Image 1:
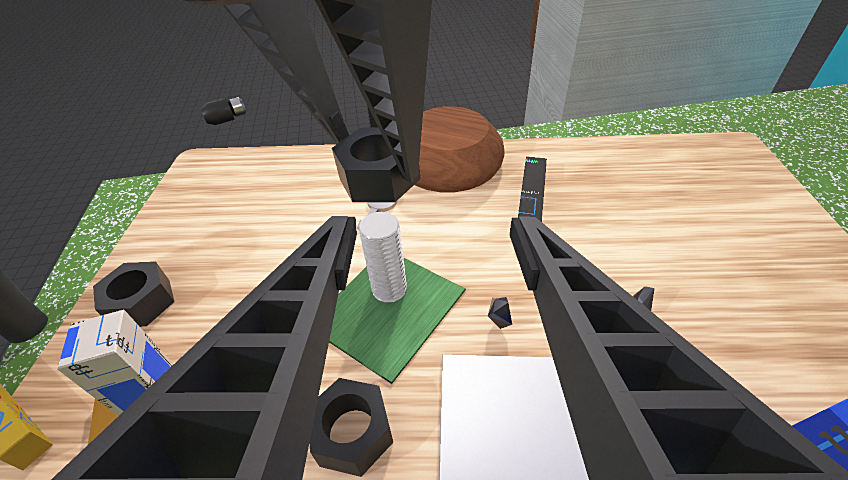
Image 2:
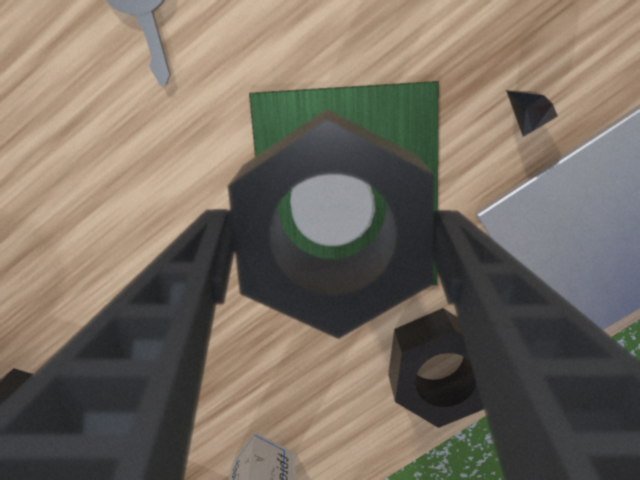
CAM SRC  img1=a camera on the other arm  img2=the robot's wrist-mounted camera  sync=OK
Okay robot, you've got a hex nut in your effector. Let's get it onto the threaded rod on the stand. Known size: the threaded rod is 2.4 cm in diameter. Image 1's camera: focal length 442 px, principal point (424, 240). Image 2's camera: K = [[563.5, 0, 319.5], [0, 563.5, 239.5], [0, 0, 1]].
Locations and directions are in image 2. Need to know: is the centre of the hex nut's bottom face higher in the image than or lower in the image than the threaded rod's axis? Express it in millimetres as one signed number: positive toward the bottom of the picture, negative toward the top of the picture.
-7.1
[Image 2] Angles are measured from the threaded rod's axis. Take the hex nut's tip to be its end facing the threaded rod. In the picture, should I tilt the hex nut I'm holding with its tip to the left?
Yes
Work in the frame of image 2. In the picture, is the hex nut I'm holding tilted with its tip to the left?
No
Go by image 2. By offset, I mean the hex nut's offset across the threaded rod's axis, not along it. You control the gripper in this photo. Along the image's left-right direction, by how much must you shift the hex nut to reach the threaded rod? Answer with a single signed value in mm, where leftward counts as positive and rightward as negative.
-1.3 mm
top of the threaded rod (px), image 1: (378, 224)
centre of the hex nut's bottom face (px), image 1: (379, 179)
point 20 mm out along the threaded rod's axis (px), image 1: (374, 197)
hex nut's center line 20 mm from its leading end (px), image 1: (374, 148)
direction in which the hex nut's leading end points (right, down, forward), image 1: [0.08, 0.71, 0.70]
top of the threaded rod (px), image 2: (333, 207)
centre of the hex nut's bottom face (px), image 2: (332, 208)
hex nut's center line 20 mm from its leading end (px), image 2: (332, 236)
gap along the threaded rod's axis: 27.1 mm
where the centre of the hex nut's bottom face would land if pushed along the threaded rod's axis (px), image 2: (328, 182)
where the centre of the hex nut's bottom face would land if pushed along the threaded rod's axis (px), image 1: (385, 216)
